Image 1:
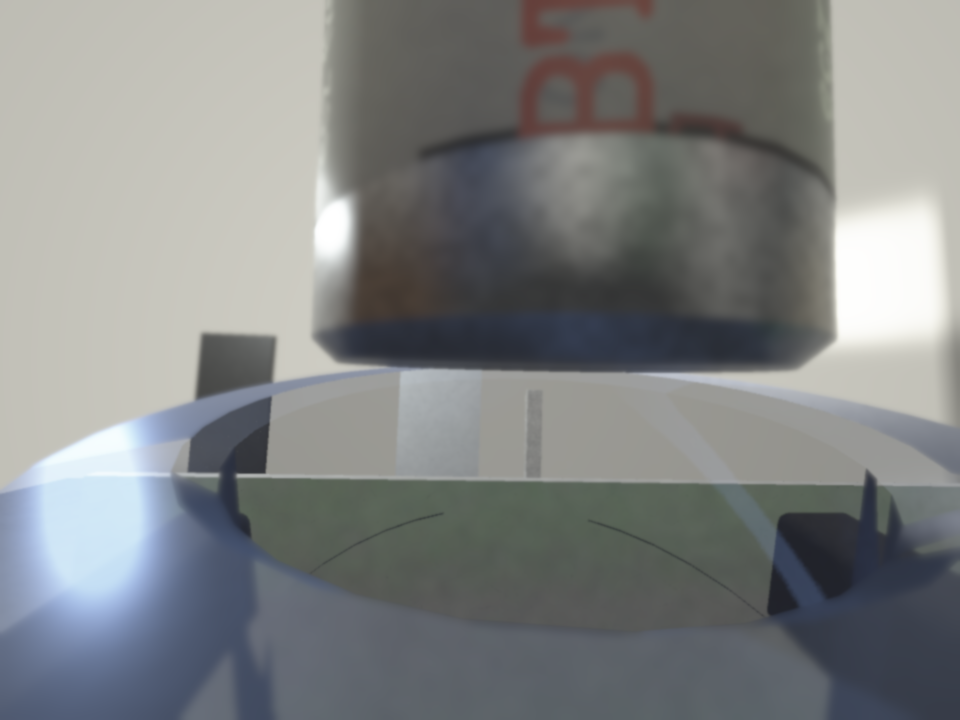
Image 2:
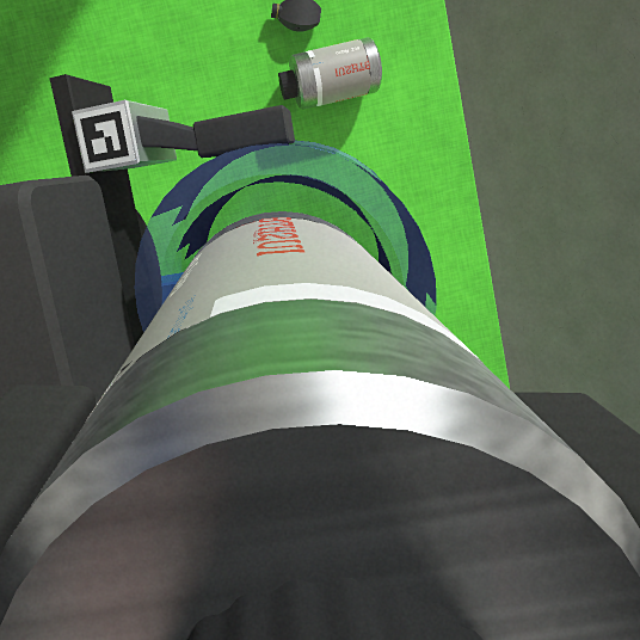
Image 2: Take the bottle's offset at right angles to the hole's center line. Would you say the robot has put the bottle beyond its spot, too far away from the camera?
Yes
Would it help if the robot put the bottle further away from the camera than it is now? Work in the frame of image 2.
No
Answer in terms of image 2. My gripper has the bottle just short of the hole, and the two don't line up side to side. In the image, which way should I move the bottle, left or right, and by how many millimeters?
Left, 1.8 mm
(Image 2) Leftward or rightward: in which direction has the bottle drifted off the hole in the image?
Rightward
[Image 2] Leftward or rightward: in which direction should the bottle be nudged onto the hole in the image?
Leftward
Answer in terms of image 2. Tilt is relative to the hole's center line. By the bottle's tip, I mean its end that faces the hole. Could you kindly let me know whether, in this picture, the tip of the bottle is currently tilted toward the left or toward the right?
The tip is tilted toward the left.
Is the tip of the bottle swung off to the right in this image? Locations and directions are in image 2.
No.
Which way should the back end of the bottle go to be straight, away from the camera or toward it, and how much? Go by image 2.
Away from the camera, 3 degrees.
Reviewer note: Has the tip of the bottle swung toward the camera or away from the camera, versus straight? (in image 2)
The tip has swung 3° away from the camera.
